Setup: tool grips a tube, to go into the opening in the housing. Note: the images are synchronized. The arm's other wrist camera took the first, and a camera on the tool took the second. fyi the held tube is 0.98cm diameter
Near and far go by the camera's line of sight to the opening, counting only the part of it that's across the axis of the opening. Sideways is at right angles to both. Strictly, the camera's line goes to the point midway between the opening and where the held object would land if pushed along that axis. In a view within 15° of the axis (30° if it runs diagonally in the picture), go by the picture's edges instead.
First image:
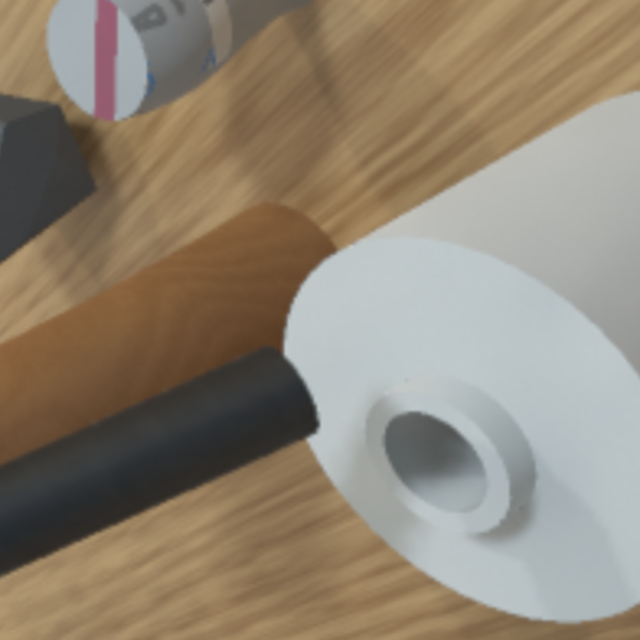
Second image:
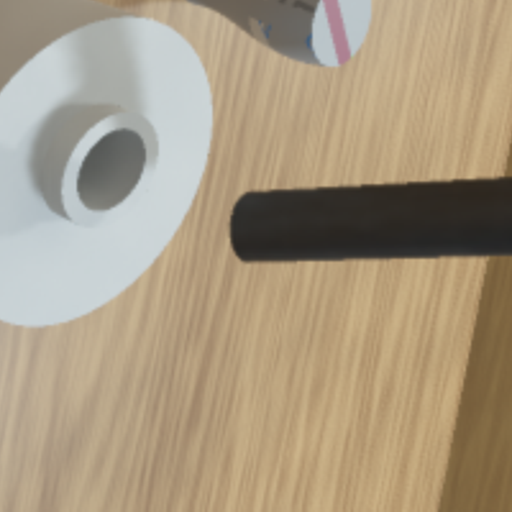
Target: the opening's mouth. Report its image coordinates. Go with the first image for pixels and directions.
(434, 462)
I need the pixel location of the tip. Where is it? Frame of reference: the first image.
(288, 390)
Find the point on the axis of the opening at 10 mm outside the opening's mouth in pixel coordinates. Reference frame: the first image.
(372, 505)
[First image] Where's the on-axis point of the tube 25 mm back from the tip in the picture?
(64, 491)
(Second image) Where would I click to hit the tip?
(249, 226)
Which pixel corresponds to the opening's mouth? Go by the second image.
(112, 169)
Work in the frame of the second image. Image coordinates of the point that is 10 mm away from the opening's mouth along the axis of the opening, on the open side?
(163, 192)
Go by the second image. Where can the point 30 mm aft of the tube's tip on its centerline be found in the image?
(440, 218)
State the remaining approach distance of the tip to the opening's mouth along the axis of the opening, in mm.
14.4 mm
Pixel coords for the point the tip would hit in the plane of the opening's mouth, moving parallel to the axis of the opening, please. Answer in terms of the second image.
(178, 194)
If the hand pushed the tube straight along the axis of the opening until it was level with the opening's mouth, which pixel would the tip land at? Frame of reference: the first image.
(381, 332)
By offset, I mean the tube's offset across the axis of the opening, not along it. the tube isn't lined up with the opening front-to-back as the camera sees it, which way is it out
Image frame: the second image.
back, away from the camera
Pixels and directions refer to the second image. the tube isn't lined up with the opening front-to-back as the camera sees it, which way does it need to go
forward, toward the camera
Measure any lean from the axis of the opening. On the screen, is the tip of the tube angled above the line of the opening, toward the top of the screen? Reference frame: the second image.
No
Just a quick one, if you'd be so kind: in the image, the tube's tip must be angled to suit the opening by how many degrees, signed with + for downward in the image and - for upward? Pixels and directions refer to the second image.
-20.5°
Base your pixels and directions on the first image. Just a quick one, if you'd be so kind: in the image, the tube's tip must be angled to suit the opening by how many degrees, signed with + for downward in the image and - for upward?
-8.1°
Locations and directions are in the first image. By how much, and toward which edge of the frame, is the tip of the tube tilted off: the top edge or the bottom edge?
8.1° toward the bottom edge
